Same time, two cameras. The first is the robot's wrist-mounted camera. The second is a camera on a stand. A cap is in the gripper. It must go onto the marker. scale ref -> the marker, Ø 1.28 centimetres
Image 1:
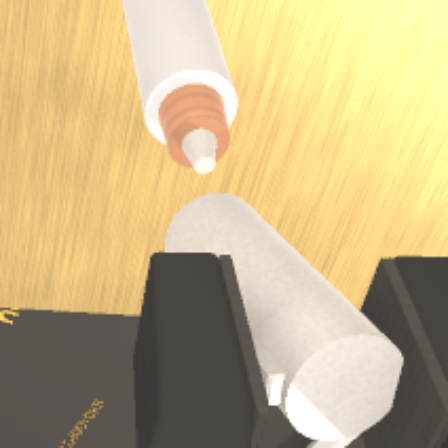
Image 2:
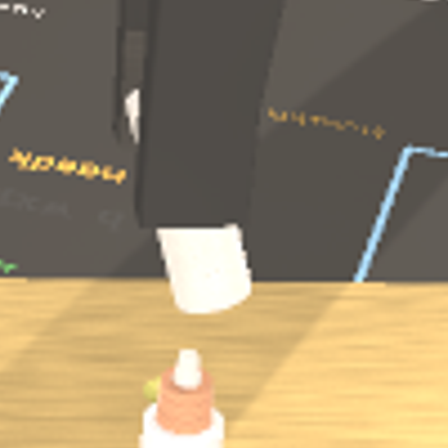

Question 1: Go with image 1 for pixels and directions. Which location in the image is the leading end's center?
[209, 236]

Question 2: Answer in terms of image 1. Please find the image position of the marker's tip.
[204, 165]

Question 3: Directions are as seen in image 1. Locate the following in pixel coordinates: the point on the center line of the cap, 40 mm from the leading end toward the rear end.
[320, 360]

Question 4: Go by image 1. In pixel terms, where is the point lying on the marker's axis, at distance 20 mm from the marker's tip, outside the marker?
[223, 237]

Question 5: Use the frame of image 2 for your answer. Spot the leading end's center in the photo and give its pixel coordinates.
[214, 296]

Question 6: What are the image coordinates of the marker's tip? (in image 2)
[189, 353]

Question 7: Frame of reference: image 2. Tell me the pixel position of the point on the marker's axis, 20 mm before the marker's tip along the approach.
[195, 274]

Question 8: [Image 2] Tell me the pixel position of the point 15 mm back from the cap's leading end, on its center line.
[198, 233]

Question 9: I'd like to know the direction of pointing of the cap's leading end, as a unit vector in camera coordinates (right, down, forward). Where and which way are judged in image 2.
[0.21, 0.84, 0.49]

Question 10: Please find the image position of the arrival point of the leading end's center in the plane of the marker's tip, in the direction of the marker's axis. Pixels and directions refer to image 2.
[209, 354]

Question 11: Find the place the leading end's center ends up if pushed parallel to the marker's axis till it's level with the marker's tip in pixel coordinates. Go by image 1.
[197, 184]

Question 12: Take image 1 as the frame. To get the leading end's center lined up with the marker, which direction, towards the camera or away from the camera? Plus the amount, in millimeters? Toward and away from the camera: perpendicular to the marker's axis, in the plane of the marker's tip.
Towards, 4 mm

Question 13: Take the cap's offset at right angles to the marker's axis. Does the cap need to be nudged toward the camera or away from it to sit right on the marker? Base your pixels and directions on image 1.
Toward it

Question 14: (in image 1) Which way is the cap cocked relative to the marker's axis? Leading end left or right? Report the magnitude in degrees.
Left, 15°

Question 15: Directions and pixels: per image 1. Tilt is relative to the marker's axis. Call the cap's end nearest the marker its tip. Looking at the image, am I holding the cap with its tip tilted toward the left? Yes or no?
Yes

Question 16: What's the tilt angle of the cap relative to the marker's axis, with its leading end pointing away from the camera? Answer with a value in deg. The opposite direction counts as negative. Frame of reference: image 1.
11

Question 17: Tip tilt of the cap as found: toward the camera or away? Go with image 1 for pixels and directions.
As found, the tip is tilted 11° away from the camera.

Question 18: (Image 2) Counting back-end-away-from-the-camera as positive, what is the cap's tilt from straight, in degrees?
8 degrees

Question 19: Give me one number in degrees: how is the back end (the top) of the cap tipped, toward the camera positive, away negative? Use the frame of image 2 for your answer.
-8°

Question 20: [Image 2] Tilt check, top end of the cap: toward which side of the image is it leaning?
Left

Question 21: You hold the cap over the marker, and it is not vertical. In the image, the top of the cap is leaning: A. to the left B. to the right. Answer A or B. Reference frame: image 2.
A
